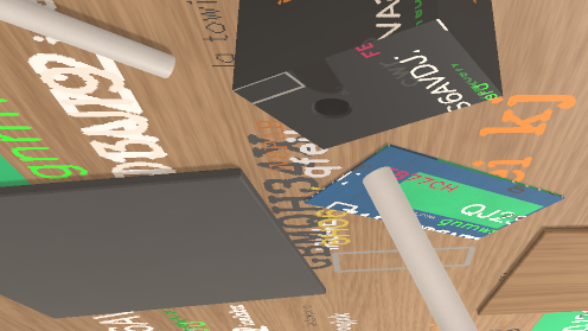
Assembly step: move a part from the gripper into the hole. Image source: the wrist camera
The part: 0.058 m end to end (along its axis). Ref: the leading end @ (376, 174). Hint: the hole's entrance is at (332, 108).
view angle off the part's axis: 72.4 degrees
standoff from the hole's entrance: 12.3 mm
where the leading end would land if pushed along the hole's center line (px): (375, 119)

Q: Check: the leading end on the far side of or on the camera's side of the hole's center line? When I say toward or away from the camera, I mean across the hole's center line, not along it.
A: far side

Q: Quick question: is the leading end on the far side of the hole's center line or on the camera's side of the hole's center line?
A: far side

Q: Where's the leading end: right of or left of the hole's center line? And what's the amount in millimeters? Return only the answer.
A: right, 8.3 mm

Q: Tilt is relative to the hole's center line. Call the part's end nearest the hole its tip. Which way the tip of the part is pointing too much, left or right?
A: It points too much to the left.

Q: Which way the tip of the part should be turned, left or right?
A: It should be turned to the right.

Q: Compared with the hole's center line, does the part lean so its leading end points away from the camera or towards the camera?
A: towards

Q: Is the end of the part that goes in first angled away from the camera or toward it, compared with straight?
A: toward
